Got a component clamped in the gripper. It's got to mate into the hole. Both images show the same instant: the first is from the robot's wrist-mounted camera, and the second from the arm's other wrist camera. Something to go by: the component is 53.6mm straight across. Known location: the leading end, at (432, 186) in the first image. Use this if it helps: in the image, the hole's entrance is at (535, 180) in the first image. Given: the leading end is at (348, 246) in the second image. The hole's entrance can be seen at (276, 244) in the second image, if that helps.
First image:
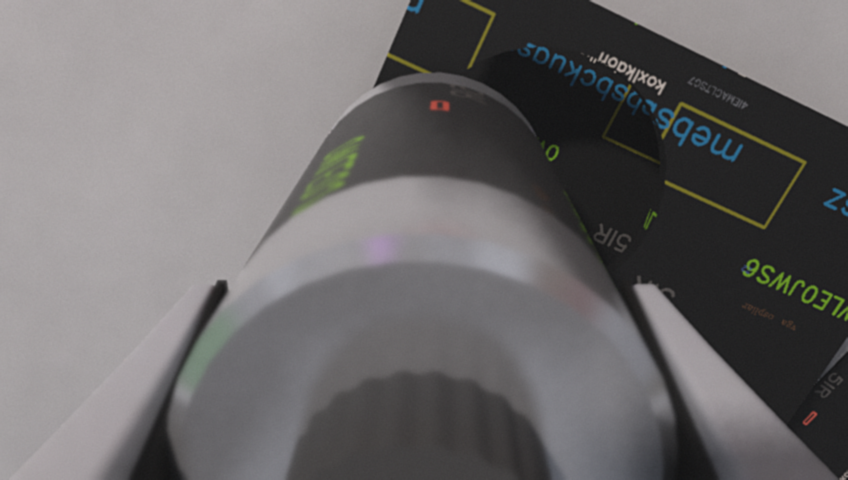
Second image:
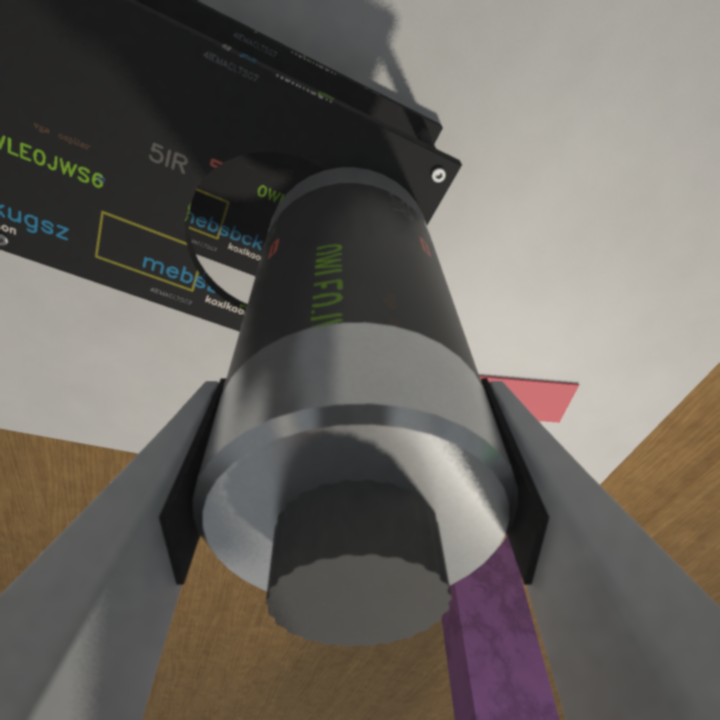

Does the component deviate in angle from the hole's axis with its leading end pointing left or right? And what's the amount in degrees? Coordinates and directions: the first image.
right, 2°
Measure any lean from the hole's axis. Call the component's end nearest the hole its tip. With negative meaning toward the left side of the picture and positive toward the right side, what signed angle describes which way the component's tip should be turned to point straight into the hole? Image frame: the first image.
-2°
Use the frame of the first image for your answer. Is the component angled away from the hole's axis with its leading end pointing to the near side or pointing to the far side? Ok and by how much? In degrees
near side, 1°
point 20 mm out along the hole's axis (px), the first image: (548, 203)
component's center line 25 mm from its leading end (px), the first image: (430, 221)
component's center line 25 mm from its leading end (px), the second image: (349, 282)
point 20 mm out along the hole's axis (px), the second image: (269, 274)
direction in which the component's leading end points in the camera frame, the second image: [-0.02, -0.60, 0.80]
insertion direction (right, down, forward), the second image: [0.00, -0.62, 0.78]
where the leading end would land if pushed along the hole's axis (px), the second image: (348, 242)
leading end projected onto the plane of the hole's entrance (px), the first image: (432, 183)
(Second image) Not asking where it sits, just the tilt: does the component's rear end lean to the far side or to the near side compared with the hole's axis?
near side
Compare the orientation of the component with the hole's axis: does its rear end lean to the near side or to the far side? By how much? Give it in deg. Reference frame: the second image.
near side, 2°
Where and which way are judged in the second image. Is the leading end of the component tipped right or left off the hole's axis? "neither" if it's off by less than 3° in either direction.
neither
